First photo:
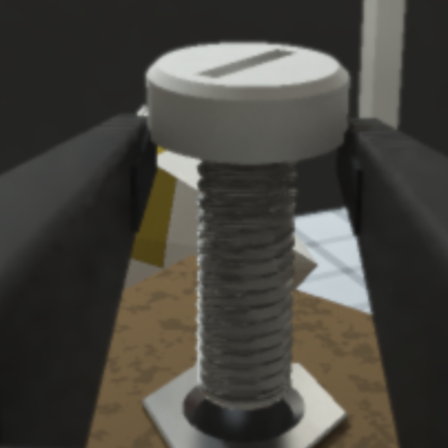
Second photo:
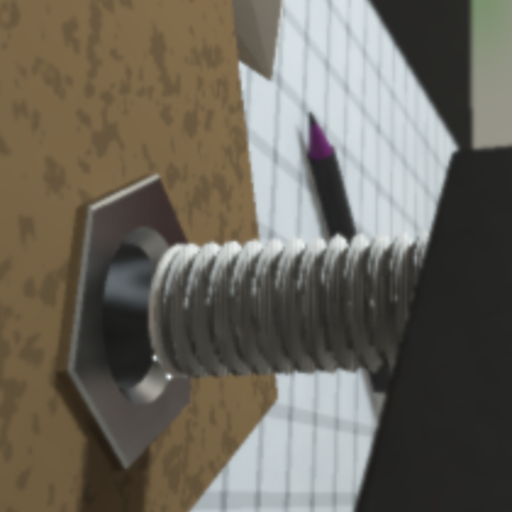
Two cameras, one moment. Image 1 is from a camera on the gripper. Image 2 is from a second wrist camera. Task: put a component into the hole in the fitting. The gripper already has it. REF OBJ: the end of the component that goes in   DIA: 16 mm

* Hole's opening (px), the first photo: (243, 405)
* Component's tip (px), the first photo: (244, 385)
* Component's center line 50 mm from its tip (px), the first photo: (247, 94)
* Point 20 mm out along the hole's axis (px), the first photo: (245, 297)
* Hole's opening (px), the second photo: (145, 314)
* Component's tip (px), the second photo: (176, 311)
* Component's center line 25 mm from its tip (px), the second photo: (384, 301)
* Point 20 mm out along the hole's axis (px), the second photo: (310, 307)
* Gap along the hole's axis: 3.7 mm
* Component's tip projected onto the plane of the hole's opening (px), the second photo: (146, 312)
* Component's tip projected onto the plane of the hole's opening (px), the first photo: (243, 404)
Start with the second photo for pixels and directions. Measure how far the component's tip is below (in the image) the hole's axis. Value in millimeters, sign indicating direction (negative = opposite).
-0.2
